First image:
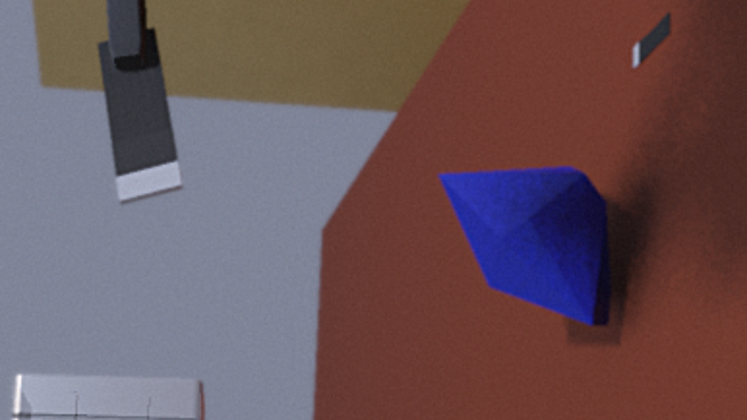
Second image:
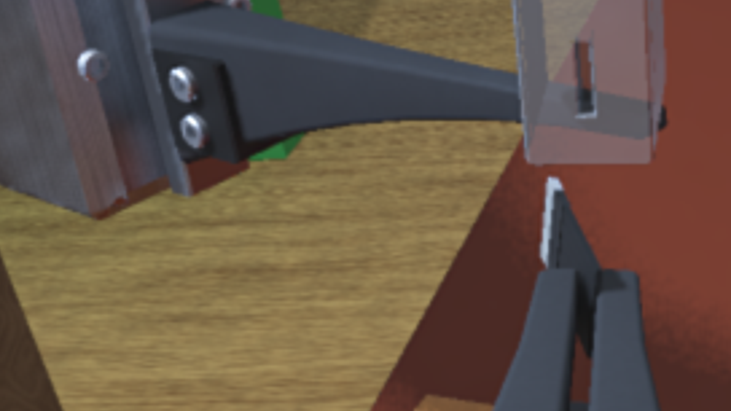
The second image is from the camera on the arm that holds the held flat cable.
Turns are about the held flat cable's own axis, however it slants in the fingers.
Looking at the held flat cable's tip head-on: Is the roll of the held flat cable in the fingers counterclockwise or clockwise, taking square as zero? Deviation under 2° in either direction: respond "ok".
counterclockwise
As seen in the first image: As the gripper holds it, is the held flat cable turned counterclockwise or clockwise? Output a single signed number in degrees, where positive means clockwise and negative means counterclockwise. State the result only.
-5
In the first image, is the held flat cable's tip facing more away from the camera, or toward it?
toward
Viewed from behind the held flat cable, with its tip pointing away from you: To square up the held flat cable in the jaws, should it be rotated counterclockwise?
yes
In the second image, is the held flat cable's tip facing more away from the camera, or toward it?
away
